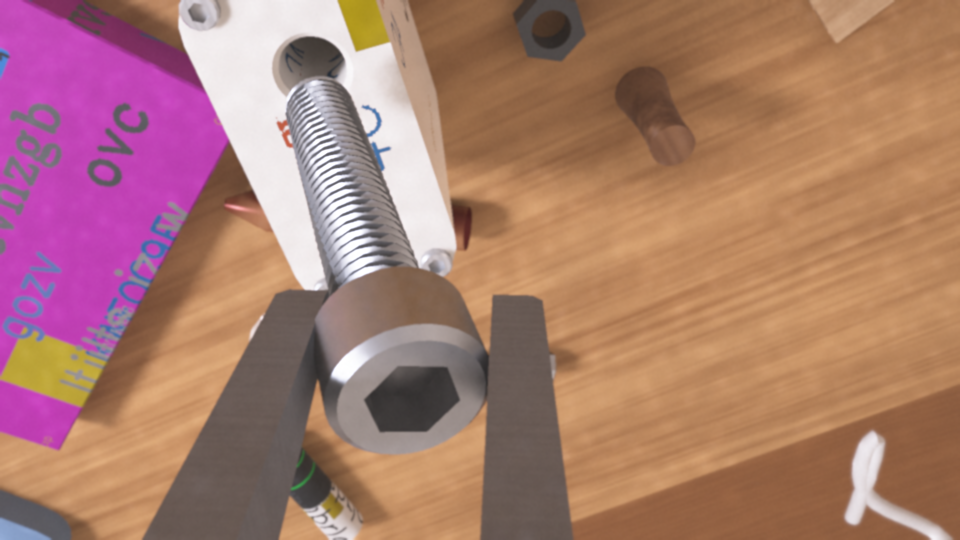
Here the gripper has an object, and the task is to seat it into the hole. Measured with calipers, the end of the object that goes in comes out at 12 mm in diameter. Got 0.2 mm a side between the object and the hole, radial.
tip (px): (319, 107)
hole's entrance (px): (312, 71)
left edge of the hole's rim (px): (277, 64)
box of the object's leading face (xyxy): [284, 75, 352, 137]
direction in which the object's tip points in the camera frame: [-0.28, -0.57, 0.78]
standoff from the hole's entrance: 1.3 cm
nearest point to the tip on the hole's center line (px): (308, 101)
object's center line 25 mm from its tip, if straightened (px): (309, 179)
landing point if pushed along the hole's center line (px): (322, 76)

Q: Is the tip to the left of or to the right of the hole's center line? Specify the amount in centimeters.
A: right, 0.2 cm

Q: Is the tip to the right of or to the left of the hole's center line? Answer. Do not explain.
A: right

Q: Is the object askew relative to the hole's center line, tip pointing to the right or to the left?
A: left

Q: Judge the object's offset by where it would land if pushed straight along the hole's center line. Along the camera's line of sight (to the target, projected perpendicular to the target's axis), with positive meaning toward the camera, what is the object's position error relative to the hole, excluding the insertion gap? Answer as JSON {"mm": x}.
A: {"mm": -1}
